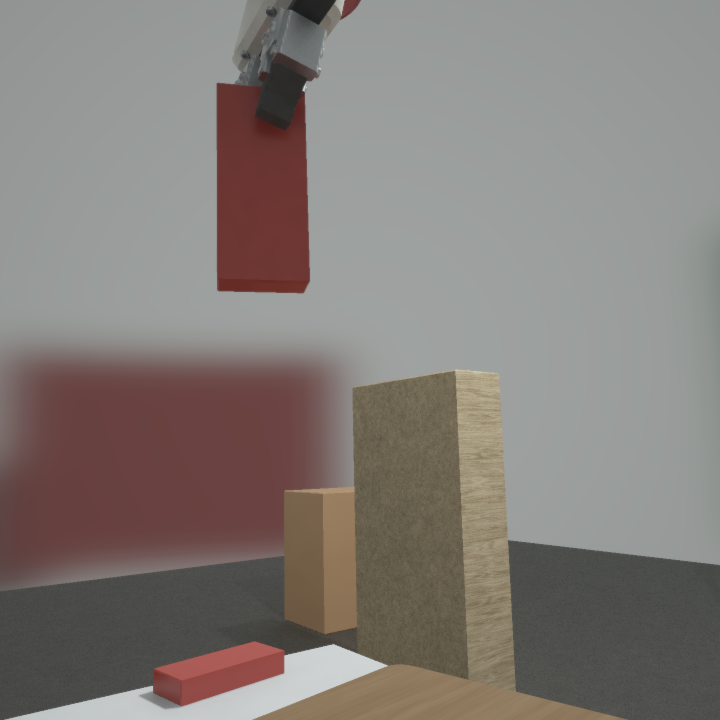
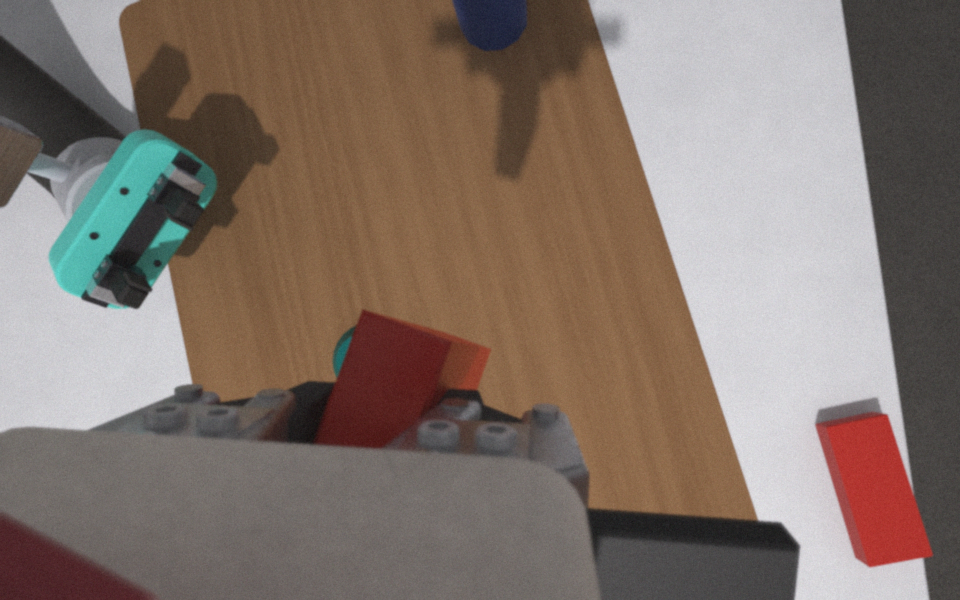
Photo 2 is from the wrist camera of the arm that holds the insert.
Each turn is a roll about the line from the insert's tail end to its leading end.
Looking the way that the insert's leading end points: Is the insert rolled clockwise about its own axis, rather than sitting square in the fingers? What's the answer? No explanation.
yes
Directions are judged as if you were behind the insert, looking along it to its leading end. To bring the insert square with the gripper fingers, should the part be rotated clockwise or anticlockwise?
anticlockwise
